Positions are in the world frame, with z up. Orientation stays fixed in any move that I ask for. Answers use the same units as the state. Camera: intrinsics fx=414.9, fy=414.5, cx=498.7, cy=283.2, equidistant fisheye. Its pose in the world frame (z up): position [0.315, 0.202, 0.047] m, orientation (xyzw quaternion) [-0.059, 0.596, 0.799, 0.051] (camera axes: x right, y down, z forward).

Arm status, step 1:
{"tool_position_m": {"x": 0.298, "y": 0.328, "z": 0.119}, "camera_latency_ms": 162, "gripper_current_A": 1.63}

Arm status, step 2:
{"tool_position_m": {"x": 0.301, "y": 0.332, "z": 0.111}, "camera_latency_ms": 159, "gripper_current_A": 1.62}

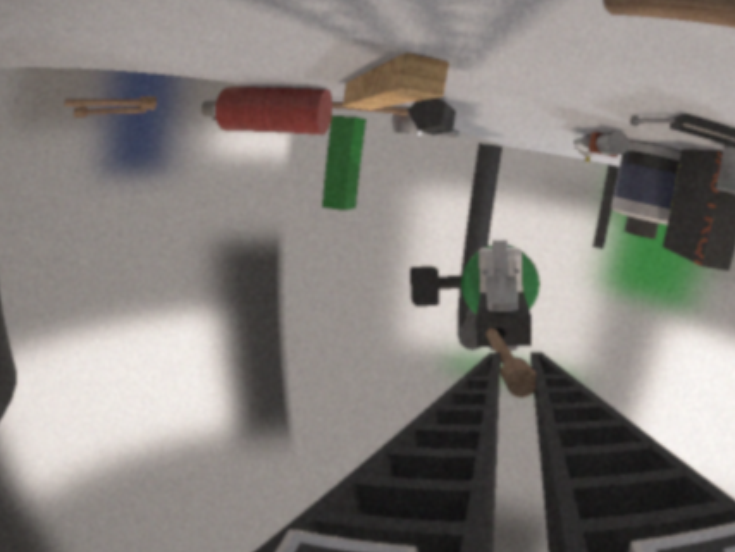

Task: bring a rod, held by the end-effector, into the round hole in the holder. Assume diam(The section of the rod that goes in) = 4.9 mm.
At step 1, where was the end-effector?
{"x": 0.298, "y": 0.328, "z": 0.119}

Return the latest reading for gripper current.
1.62 A

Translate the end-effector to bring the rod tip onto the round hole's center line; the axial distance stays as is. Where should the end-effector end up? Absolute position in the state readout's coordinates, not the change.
{"x": 0.296, "y": 0.331, "z": 0.118}
